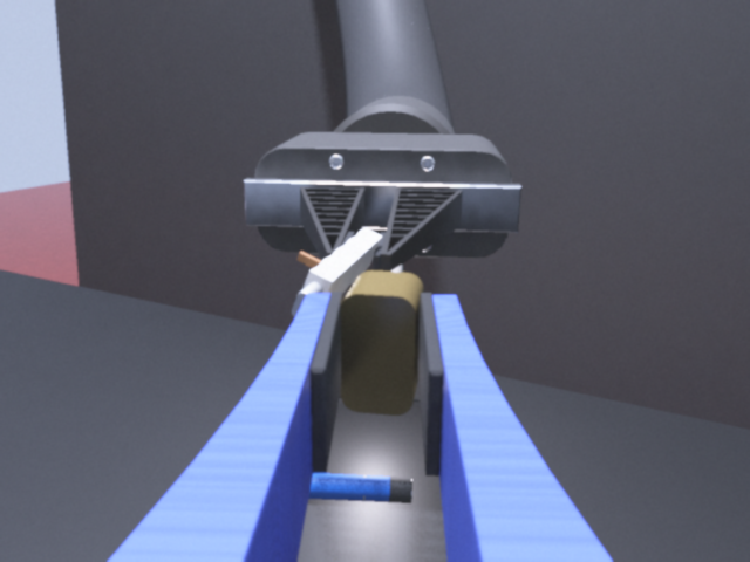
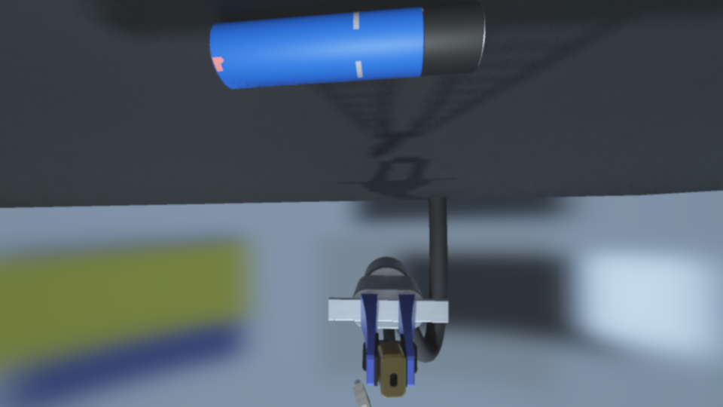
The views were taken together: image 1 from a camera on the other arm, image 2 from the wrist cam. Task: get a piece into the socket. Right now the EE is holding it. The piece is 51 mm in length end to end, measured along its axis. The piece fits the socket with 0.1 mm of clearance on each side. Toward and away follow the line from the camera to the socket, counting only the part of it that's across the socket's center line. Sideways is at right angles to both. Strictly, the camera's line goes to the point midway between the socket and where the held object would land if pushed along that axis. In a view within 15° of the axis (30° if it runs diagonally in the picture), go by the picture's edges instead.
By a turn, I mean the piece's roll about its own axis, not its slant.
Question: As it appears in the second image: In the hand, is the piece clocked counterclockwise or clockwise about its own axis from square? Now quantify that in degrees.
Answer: 22° counterclockwise

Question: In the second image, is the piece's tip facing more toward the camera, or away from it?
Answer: away

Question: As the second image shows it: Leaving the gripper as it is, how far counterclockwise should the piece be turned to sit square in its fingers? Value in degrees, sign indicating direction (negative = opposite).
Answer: -22

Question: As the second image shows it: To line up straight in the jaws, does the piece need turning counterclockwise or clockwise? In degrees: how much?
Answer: 22° clockwise
